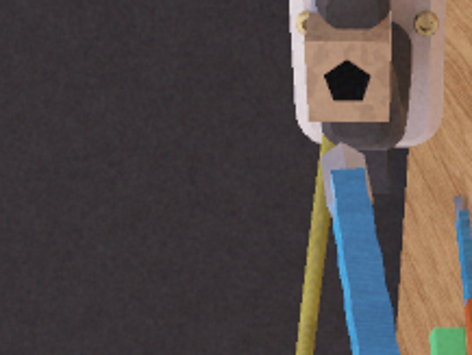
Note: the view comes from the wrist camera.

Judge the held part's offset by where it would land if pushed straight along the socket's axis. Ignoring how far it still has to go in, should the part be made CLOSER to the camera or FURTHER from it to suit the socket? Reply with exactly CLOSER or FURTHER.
CLOSER
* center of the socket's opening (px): (347, 82)
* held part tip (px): (342, 161)
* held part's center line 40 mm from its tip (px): (372, 338)
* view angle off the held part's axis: 30 deg
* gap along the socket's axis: 11.5 mm
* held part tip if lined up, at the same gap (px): (344, 119)
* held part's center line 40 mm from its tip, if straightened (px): (326, 333)
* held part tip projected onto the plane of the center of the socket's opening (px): (345, 123)
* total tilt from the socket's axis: 8 deg
